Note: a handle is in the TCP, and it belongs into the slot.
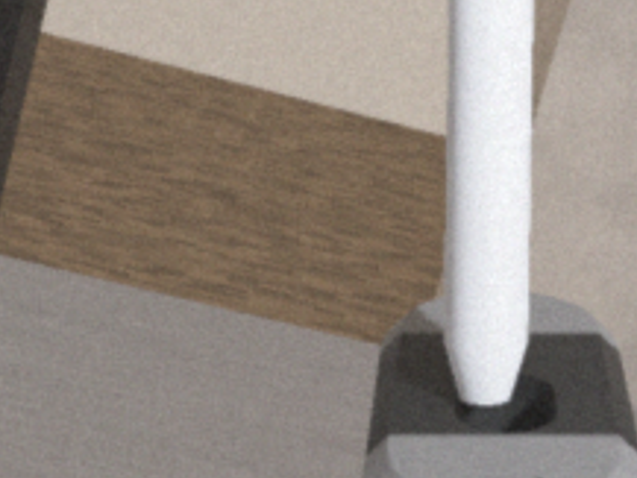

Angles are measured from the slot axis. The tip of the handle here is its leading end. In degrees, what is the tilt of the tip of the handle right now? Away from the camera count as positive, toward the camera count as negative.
-9.4°
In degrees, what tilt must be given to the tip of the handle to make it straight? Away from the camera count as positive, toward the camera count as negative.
+9.4°
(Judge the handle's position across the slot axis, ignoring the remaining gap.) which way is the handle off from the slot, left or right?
left
